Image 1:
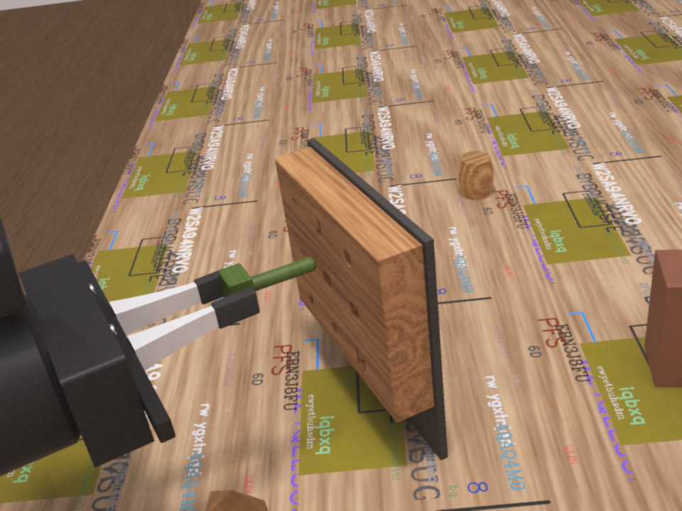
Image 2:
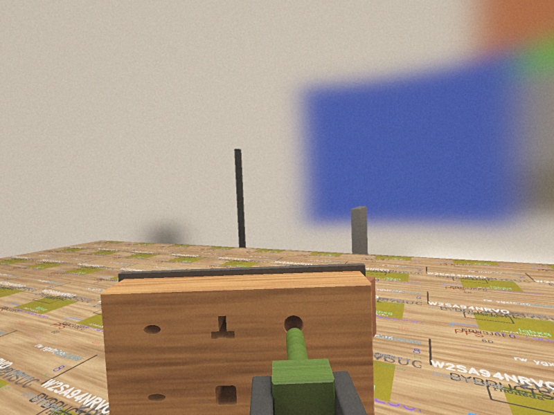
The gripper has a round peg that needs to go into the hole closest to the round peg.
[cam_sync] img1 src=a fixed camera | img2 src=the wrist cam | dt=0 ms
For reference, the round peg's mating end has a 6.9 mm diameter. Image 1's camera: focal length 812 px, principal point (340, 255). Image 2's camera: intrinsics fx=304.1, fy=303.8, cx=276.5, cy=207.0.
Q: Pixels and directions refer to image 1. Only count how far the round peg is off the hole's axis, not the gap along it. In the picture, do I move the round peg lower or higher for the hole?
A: Move it lower in the picture.

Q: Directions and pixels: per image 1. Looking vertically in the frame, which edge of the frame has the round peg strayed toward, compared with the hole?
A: The top edge

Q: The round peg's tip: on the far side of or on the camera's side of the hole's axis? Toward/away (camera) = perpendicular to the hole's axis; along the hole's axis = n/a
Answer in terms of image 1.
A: camera's side

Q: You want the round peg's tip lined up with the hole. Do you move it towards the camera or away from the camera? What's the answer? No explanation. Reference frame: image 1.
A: away

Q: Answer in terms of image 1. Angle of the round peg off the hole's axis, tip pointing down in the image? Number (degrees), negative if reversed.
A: 0.8
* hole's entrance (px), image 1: (347, 257)
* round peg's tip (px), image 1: (313, 263)
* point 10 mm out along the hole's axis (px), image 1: (327, 264)
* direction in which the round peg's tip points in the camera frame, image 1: [0.89, -0.31, 0.33]
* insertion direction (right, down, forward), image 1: [0.90, -0.32, 0.30]
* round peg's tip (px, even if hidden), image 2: (294, 335)
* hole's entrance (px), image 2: (293, 325)
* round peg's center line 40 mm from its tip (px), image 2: (303, 404)
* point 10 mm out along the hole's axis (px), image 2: (294, 336)
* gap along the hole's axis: 17 mm
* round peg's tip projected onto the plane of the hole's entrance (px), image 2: (293, 317)
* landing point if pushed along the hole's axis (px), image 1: (346, 251)

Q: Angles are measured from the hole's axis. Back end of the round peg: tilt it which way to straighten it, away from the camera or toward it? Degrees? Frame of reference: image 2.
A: Away from the camera, 1.7°
